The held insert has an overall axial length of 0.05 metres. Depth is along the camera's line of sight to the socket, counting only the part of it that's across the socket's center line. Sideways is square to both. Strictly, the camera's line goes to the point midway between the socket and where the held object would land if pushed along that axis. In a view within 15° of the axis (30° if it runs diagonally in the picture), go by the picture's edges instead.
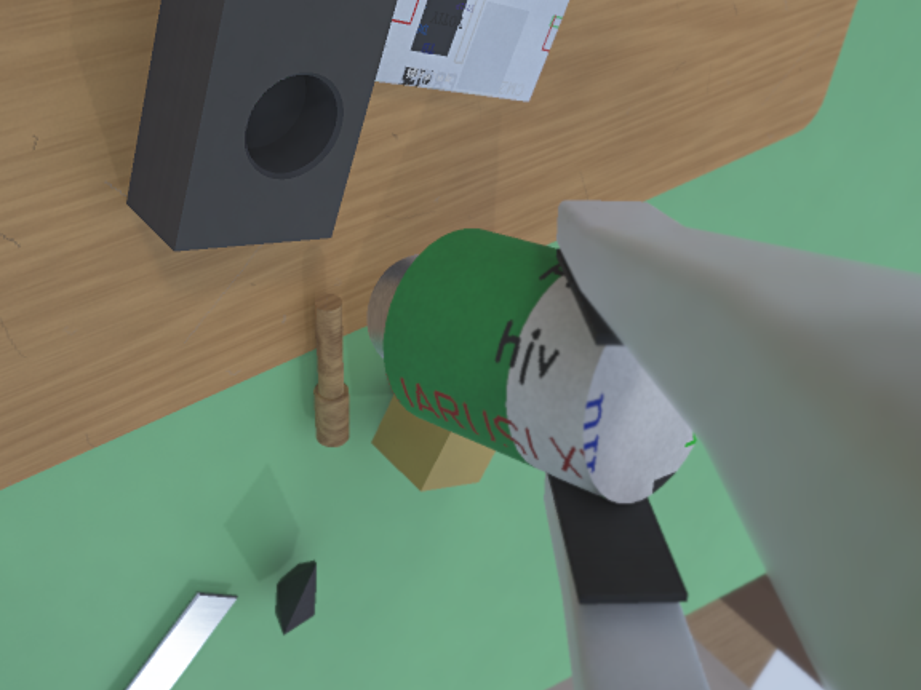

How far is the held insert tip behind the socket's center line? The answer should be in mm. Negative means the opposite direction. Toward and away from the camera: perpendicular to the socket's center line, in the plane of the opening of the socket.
-6.3

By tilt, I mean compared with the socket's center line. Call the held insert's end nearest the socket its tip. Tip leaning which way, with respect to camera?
Away from the camera.

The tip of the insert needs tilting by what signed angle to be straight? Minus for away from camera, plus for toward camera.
+10.3°

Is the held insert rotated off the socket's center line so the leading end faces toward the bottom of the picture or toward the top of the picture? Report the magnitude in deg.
Down, 15.7°

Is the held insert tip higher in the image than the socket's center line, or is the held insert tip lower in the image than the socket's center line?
Lower
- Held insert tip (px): (408, 309)
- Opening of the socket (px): (295, 127)
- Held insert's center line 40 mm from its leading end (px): (599, 374)
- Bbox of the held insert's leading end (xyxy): [366, 256, 447, 360]
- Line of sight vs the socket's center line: 43.4°
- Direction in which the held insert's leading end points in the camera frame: [-0.75, -0.26, 0.61]
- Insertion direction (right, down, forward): [-0.67, -0.55, 0.49]
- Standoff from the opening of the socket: 53.1 mm
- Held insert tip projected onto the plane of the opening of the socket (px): (234, 160)
